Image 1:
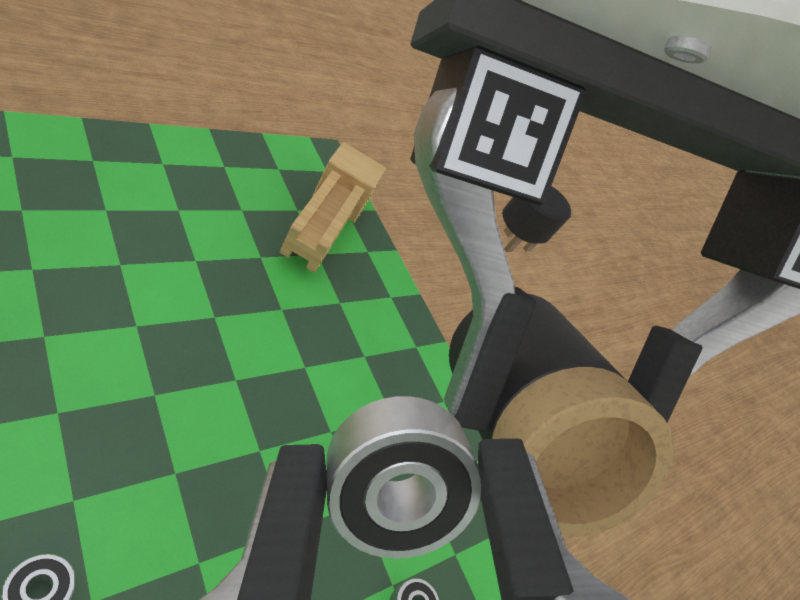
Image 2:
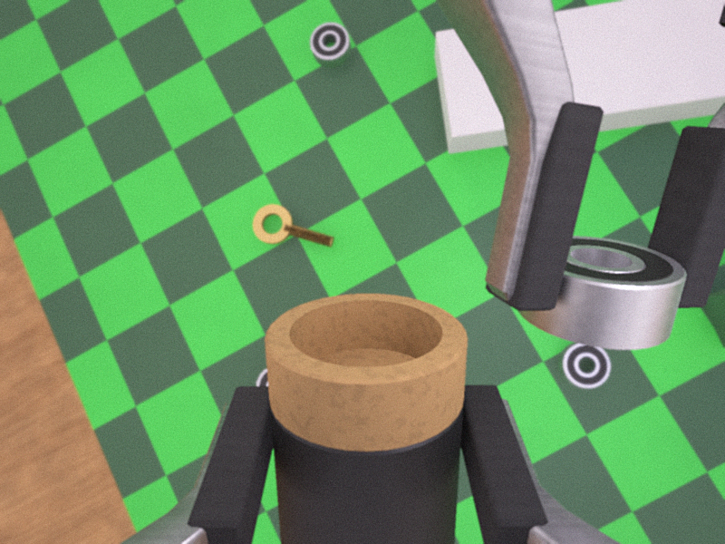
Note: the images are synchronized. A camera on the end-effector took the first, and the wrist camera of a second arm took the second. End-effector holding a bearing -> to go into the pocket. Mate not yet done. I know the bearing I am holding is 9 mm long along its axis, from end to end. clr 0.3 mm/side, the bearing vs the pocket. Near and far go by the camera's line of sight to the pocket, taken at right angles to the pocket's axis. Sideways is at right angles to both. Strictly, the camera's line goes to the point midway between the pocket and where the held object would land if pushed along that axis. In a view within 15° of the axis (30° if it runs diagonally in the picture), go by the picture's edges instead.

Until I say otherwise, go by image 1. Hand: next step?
Swing the bearing's rear end 3° away from the camera, pivoting on its leading end. Shift the bearing 26 mm right and 19 mm away from the camera. Then push it straight in.
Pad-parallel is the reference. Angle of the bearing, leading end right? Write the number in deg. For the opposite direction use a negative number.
-7
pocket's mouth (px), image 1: (593,473)
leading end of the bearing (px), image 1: (398,458)
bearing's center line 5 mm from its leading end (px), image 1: (402,481)
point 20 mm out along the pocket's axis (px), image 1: (665,578)
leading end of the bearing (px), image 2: (589,313)
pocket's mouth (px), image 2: (365,329)
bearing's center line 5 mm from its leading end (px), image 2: (596,281)
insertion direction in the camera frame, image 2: [0.01, 0.95, 0.33]
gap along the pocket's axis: 1 mm
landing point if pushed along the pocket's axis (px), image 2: (588,317)
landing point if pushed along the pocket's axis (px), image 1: (397,455)
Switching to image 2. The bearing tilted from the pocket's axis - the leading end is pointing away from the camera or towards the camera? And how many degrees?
away, 2°
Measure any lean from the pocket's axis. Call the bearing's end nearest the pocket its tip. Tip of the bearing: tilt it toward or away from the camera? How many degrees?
Toward, 2°
